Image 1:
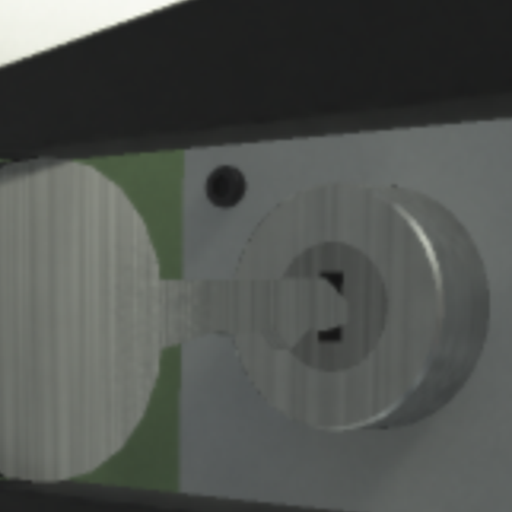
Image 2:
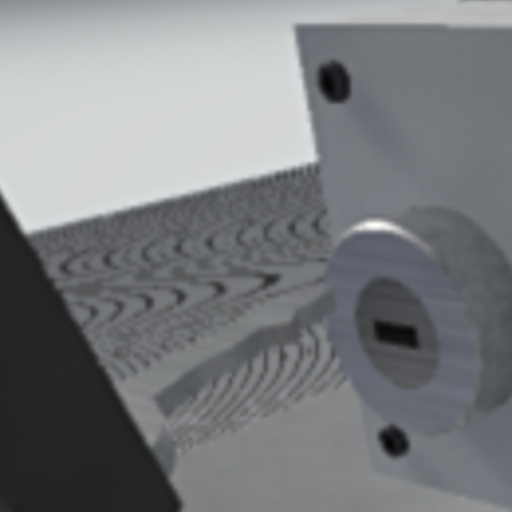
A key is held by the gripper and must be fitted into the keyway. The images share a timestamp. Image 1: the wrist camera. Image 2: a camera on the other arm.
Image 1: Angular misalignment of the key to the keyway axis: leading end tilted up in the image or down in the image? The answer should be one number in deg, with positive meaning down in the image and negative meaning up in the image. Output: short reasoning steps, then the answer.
Leading end at (338, 312)
30 mm back along its center line: (96, 318)
If it were straight, that would be at (131, 309)
The difference has a component of 9.5 px down in the image
At about 12.45 px/mm, that's 9.5 / 12.45 = 0.8 mm
Its tail end leans asin(0.8 / 30) = 2° that way, so its leading end points up in the image
So: -2
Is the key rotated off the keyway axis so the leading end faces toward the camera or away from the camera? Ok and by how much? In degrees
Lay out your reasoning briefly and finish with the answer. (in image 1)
Leading end at (338, 312)
30 mm back along its center line: (96, 318)
If it were straight, that would be at (131, 309)
The difference has a component of 37.1 px away from the camera
At about 9.94 px/mm, that's 37.1 / 9.94 = 3.7 mm
Its tail end leans asin(3.7 / 30) = 7° that way, so its leading end points toward the camera
So: Toward, 7°
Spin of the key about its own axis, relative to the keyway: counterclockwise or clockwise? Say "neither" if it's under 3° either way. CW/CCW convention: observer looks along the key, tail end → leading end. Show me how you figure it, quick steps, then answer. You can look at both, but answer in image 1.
Across its leading end, its midline runs from (338, 323) to (338, 302)
Matched to the keyway, that would run from (338, 323) to (338, 302)
So it's rolled about 0°
So: neither
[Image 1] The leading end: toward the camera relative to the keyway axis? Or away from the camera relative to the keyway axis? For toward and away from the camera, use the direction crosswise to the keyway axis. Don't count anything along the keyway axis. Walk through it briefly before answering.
Image 1: leading end at (338, 312), keyway at (330, 306)
Image 2: leading end at (327, 297), keyway at (396, 334)
Let g be the gap along the axis, d the offset away from image 1's camera, and s the offset downward in image 1
s ≈ 0.5 mm
In image 1 it looks -0.7 mm out along the axis: 0.54 g + 0.84 d = -0.7
In image 2 it looks 4.7 mm out along the axis: 0.76 g + 0.25 d - 0.6 s = 4.7
Solving: g = 8.7 mm, d = -6.4 mm
So: Toward
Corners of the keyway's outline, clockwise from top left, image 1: (319, 271), (343, 271), (341, 342), (318, 341)
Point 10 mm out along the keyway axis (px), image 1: (269, 305)
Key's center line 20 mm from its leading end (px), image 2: (168, 386)
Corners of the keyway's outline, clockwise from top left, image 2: (372, 318), (416, 326), (420, 350), (376, 342)
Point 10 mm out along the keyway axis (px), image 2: (326, 363)
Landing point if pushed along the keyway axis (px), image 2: (391, 274)
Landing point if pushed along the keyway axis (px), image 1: (391, 313)
